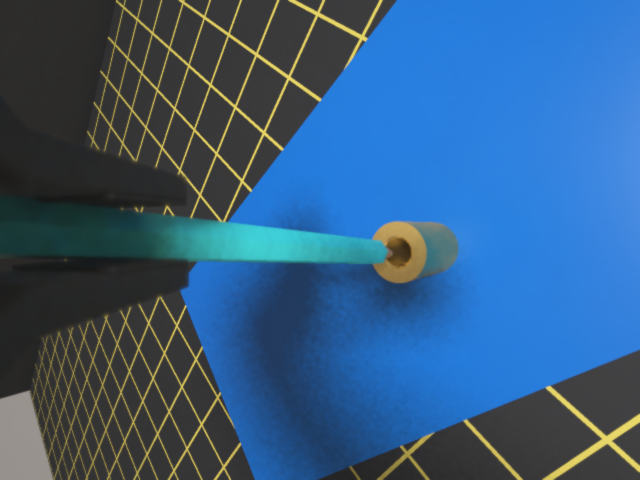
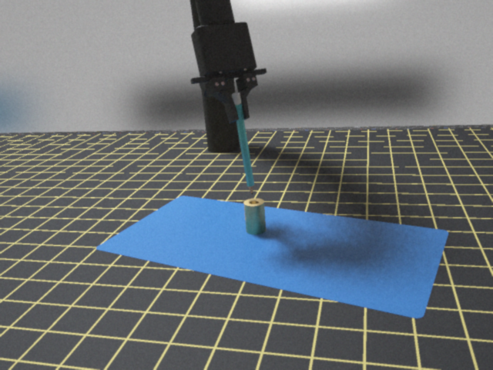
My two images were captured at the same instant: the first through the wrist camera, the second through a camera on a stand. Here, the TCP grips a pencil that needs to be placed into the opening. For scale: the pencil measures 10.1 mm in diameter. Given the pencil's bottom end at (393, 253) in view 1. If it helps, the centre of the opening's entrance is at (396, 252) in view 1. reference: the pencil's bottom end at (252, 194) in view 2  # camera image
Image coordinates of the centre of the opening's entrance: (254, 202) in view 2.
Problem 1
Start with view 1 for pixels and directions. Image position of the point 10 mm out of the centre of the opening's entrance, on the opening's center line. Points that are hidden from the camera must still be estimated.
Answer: (386, 253)

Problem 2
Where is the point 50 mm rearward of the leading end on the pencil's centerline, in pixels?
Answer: (319, 248)

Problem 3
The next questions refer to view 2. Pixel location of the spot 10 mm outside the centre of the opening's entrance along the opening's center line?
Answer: (253, 195)

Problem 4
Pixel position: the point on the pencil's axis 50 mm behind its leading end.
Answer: (246, 160)

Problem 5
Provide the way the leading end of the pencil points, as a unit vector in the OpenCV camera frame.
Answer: [0.16, 0.92, 0.36]

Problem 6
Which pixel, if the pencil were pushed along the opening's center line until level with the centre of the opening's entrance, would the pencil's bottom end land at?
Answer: (252, 201)

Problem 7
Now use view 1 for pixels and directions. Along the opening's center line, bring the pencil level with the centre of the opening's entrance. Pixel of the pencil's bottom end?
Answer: (403, 252)

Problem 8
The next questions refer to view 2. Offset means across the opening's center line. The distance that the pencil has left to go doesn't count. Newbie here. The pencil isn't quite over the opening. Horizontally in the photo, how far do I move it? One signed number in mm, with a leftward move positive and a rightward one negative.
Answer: -1 mm

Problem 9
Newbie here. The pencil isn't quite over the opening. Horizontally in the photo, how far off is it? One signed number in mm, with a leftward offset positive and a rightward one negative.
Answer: +1 mm

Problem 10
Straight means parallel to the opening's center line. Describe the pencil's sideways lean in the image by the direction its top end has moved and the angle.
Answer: Left, 4.7°

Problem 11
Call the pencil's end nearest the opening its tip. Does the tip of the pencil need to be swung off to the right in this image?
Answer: No.

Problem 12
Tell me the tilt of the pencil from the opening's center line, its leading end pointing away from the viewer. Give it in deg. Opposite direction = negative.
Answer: 2.3

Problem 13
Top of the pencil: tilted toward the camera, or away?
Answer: Toward

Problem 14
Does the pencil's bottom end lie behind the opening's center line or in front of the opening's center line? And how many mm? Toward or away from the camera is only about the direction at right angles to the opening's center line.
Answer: Behind, 3 mm

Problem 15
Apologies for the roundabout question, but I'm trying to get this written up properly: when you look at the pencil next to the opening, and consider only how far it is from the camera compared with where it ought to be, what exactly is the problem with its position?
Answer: It's too far from the camera
